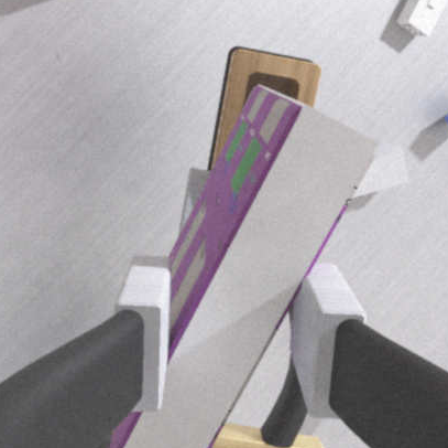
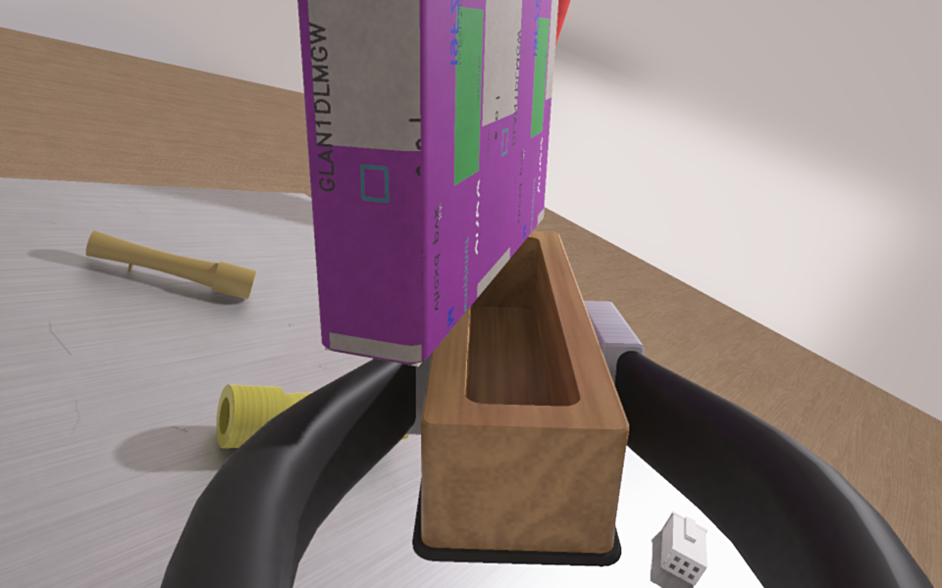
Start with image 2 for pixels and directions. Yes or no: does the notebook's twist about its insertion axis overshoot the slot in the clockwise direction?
Yes
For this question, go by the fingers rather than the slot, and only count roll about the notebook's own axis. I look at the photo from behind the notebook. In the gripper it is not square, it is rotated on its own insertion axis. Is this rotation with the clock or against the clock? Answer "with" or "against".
with
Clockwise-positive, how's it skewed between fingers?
+24°
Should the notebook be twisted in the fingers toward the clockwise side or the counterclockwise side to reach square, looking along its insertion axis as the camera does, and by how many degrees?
the counterclockwise side, 24 degrees
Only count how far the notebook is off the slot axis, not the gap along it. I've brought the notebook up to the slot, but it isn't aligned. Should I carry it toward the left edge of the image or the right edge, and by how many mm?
The right edge, 10.8 mm
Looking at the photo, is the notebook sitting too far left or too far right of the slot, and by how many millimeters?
Too far left, 10.8 mm
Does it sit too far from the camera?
No.
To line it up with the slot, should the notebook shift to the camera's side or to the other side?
the other side
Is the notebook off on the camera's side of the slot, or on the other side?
the camera's side
